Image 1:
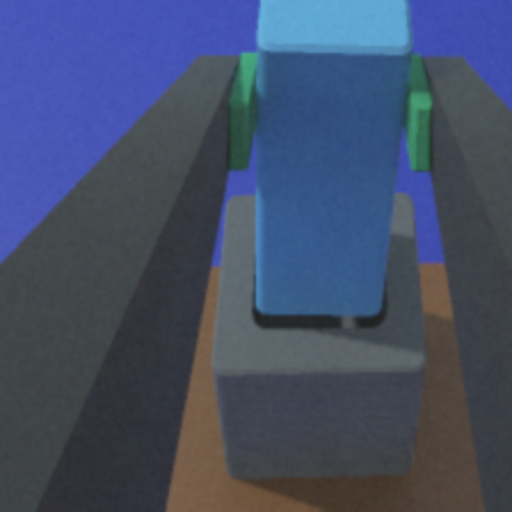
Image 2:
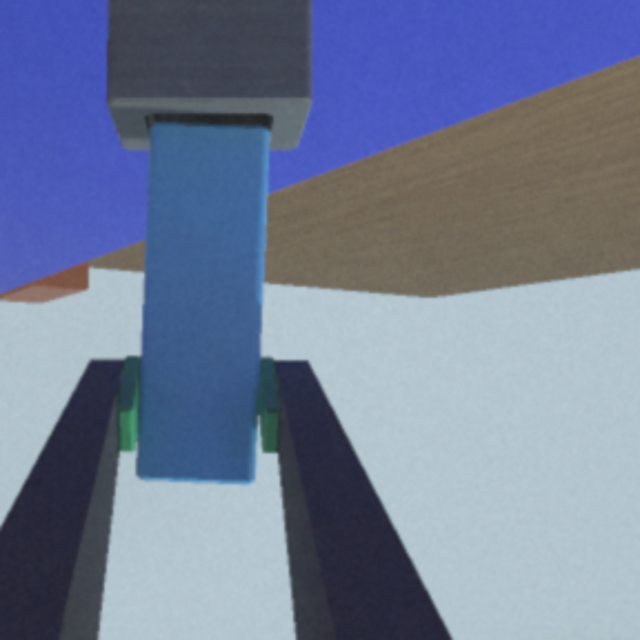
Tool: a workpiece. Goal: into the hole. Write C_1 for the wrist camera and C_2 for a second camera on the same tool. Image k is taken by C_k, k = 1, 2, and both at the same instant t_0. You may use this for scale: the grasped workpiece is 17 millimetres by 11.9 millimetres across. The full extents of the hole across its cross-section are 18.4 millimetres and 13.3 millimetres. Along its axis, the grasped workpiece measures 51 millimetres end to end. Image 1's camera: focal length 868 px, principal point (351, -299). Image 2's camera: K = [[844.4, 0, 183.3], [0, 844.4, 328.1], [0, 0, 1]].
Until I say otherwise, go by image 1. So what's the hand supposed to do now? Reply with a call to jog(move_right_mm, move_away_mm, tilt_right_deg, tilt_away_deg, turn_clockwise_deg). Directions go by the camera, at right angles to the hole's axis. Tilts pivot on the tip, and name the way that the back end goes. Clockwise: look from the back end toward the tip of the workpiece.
jog(0.1, -0.2, -2, -4, -1)
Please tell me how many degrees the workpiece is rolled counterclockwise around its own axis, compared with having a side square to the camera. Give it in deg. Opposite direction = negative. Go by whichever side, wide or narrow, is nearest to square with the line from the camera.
2
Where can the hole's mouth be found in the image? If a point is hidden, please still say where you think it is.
(320, 274)
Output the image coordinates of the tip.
(319, 270)
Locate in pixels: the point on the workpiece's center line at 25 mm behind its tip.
(326, 153)
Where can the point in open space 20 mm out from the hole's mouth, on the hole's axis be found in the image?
(320, 193)
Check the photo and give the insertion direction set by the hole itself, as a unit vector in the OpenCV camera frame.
[-0.02, 0.86, 0.52]
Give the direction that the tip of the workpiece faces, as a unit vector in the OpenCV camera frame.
[-0.05, 0.89, 0.46]
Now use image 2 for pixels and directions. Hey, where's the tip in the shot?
(209, 133)
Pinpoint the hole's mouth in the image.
(209, 128)
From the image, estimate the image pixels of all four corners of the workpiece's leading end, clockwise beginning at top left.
(154, 121), (266, 126), (260, 144), (158, 140)
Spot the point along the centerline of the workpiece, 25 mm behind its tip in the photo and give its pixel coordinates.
(202, 302)
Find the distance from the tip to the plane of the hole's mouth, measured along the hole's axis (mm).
0.7 mm
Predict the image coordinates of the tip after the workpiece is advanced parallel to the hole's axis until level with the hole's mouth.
(209, 128)
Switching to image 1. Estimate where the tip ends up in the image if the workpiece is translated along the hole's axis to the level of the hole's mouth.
(319, 273)
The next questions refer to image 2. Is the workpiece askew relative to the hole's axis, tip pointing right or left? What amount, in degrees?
right, 2°
